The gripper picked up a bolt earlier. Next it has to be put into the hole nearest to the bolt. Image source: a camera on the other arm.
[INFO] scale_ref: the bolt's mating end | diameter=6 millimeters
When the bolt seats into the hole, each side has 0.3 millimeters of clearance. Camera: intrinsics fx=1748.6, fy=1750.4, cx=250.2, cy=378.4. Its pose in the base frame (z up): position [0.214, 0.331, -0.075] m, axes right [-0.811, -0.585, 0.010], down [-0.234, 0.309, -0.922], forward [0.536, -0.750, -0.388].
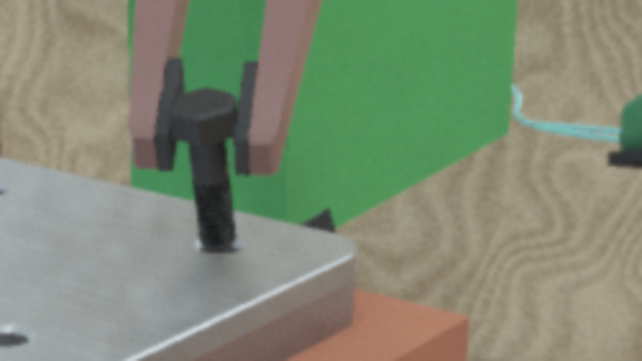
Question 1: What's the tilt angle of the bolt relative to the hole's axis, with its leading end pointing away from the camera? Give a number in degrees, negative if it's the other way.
12
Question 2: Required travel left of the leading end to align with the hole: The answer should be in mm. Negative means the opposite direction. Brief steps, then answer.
Leading end at [218, 240], hole at [219, 245]
Gap along the axis ≈ 1.5 mm
Pushed straight in, it lands at [218, 249]
Its miss has a component of 1.3 px left
Scale that way ≈ 6.38 px/mm
Offset = 1.3 / 6.38 = 0.2 mm
=> -0.2
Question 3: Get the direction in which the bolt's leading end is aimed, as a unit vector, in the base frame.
[0.04, -0.22, -0.97]
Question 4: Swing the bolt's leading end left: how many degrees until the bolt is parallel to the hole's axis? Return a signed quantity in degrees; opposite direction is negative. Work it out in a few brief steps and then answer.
Leading end at [218, 240]
20 mm back along its center line: [204, 124]
If it were straight, that would be at [218, 114]
The difference has a component of 13.5 px left
At about 6.65 px/mm, that's 13.5 / 6.65 = 2.0 mm
Its back end leans asin(2.0 / 20) = 6° that way, so its leading end points right
=> 6
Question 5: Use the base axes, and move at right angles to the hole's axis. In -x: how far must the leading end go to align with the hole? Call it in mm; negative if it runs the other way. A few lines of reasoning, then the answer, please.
Move right ≈ 0.2 mm, along [-0.80, -0.60, 0.00]
Move away from the camera ≈ 1.9 mm, along [0.60, -0.80, 0.00]
x: 0.2 × -0.8 + 1.9 × 0.6 = 1.0 mm
=> -1.0
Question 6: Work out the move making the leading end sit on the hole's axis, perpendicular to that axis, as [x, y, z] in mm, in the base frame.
[0.9, -1.6, 0.0]
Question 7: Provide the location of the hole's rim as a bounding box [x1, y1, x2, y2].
[198, 239, 240, 252]
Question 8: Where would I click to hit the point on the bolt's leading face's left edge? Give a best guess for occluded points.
[199, 241]
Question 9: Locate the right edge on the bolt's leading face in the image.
[236, 238]
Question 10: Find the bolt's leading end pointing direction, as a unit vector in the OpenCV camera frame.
[0.09, 0.82, 0.57]
